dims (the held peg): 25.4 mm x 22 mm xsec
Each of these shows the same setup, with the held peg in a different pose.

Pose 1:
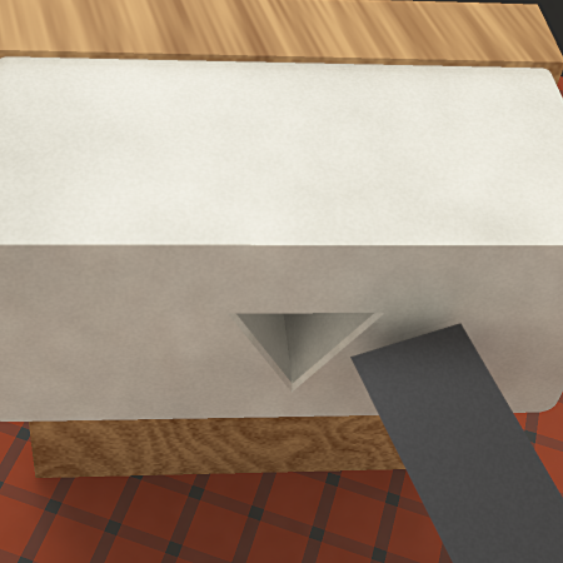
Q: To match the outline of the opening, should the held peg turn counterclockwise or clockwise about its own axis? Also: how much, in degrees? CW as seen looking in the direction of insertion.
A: 0°

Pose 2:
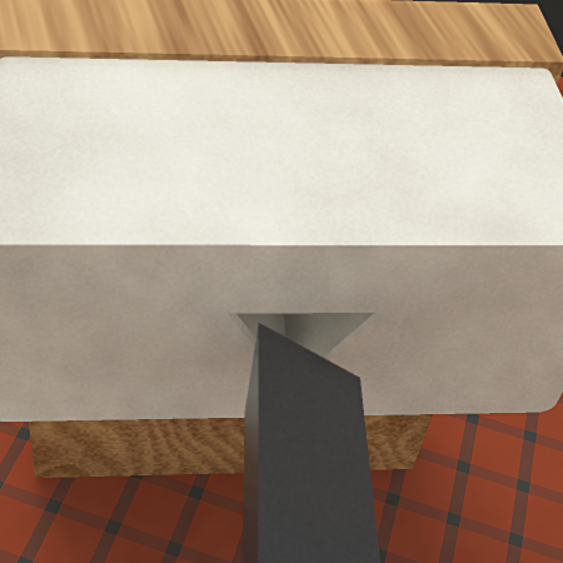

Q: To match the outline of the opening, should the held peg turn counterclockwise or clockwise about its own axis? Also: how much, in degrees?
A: Counterclockwise, 32°

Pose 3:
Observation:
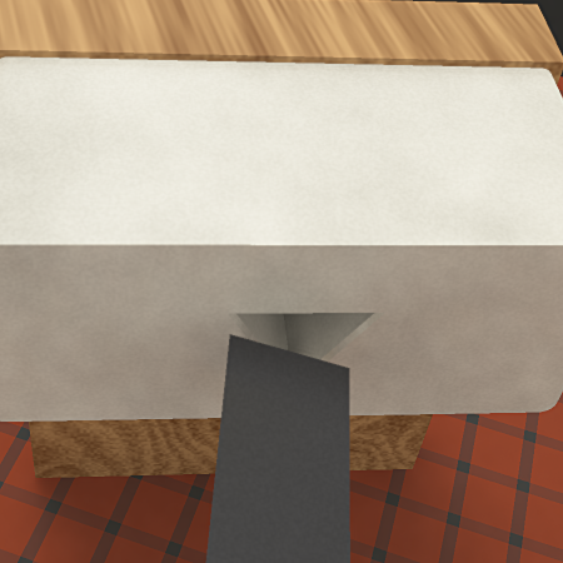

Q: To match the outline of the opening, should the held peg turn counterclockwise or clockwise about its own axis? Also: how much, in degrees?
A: Counterclockwise, 15°

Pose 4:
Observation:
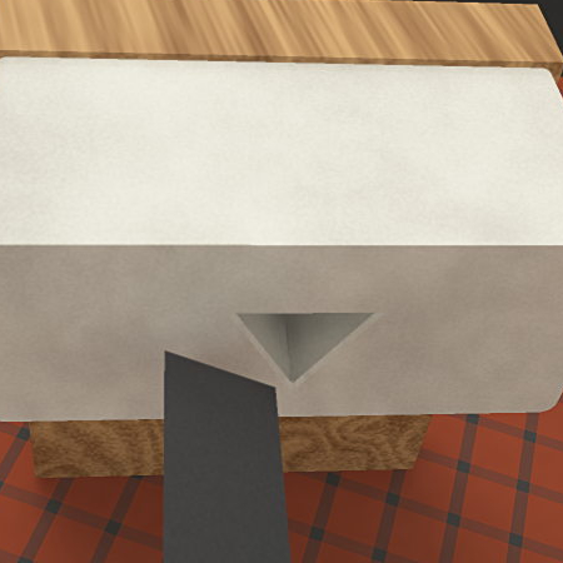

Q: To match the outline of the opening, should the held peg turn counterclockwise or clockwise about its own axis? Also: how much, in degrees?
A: Counterclockwise, 28°

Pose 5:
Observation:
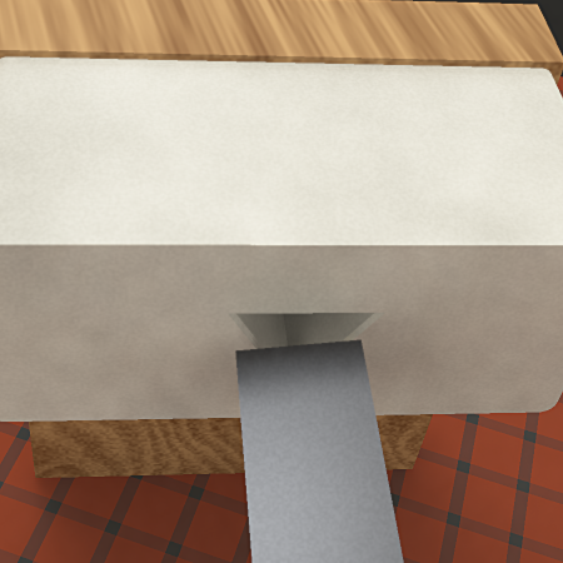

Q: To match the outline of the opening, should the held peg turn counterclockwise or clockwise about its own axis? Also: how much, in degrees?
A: Clockwise, 7°

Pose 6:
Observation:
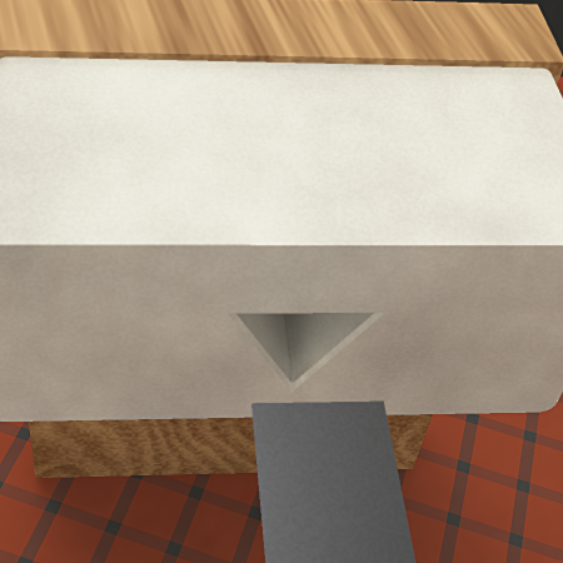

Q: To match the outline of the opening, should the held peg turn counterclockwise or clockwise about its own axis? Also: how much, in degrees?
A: 0°

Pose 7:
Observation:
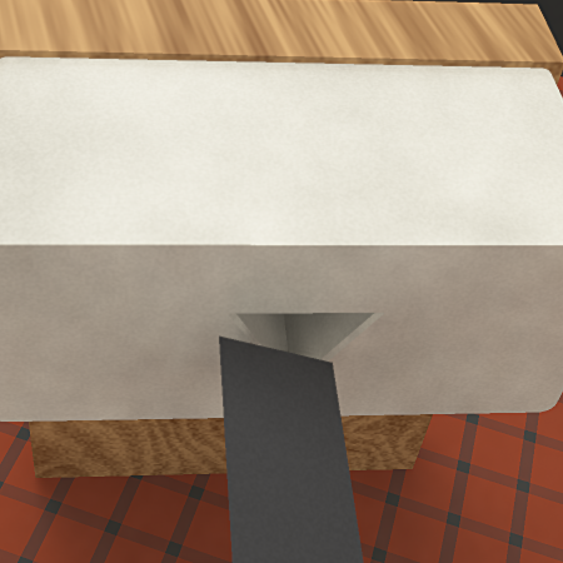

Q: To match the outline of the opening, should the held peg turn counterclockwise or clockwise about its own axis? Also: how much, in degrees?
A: Counterclockwise, 21°

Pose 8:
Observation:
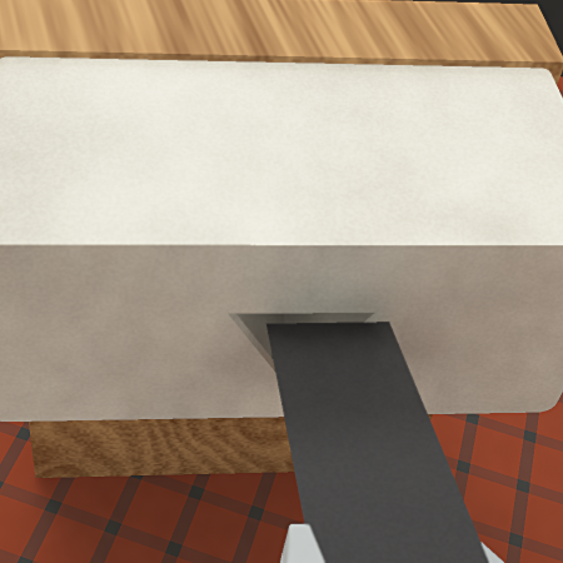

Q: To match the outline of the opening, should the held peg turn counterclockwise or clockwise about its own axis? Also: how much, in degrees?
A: Clockwise, 1°
